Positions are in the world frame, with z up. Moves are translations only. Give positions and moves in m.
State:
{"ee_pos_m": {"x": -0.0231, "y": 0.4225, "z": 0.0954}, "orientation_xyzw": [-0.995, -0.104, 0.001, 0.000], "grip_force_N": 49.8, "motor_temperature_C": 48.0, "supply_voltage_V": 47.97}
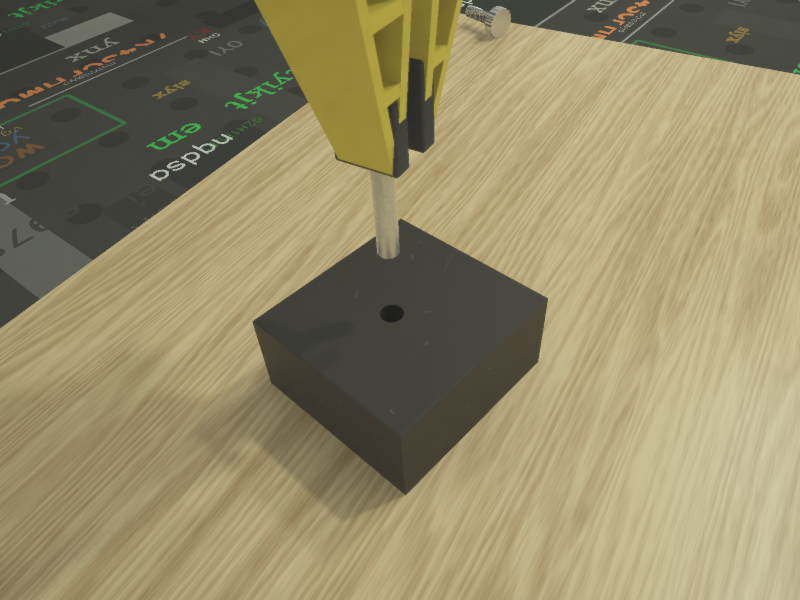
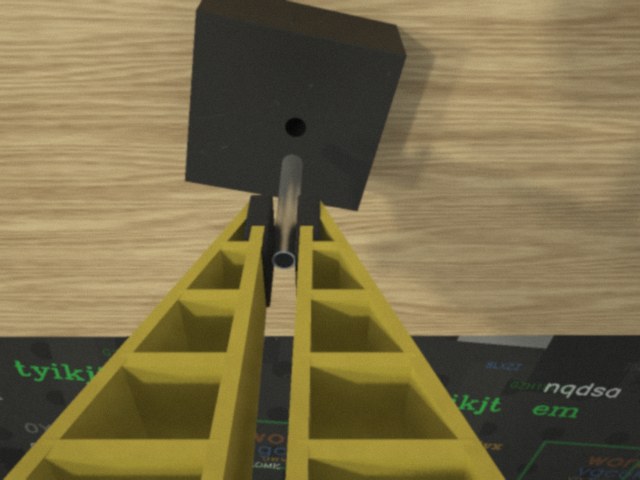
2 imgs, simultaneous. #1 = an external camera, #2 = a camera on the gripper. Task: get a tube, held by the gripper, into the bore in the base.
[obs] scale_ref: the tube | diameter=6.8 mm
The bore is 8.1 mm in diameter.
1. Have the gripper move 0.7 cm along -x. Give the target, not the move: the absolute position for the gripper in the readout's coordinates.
{"x": -0.0301, "y": 0.4225, "z": 0.0954}
